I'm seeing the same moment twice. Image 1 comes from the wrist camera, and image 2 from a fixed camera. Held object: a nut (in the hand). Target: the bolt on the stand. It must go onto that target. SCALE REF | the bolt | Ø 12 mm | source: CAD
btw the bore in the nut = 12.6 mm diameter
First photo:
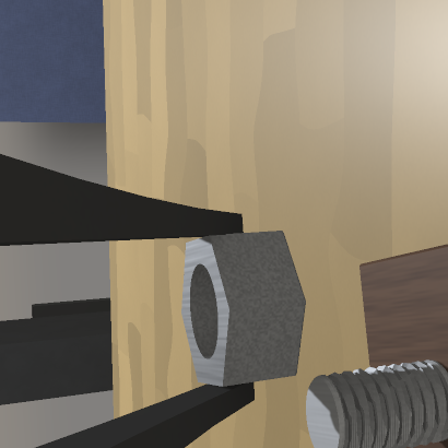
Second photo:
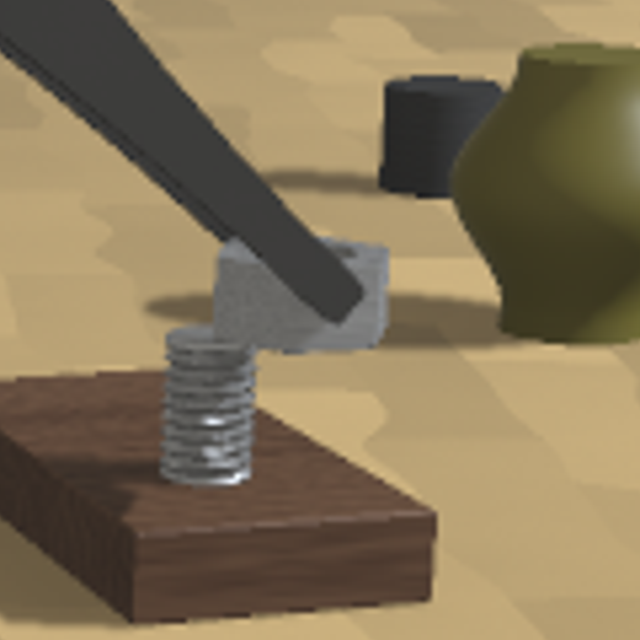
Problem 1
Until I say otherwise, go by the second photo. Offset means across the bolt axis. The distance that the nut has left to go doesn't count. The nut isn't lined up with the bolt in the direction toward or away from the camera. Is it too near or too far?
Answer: Too near
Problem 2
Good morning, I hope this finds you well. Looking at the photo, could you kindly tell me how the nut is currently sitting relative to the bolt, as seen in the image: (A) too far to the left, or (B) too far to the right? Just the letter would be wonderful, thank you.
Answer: B
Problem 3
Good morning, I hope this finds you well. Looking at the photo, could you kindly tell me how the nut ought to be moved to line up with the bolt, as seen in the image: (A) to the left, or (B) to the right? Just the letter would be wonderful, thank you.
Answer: A
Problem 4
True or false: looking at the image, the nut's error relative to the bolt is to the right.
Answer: True
